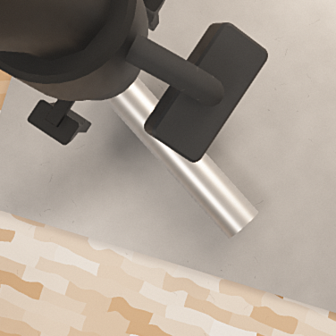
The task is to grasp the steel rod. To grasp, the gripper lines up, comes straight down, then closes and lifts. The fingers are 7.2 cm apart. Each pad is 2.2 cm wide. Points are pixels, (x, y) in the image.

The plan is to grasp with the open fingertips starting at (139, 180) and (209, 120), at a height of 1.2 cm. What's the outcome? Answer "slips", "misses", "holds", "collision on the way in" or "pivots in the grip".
holds
